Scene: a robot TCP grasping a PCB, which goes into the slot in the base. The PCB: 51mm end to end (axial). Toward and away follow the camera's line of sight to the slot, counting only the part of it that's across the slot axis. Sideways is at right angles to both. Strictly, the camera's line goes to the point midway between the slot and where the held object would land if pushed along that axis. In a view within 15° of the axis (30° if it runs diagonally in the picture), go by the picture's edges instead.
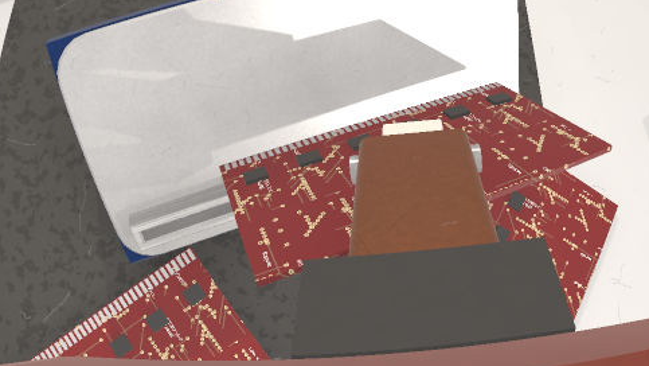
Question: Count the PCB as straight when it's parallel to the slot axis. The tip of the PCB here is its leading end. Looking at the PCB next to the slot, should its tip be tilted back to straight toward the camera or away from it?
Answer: Its tip should be tilted back toward the camera.

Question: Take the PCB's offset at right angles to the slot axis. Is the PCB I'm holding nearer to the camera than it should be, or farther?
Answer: It's nearer than it should be.

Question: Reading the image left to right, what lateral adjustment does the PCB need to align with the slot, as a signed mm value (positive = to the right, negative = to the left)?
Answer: -29 mm

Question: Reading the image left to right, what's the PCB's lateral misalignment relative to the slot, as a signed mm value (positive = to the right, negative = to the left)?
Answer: +29 mm

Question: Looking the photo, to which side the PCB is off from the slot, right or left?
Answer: Right
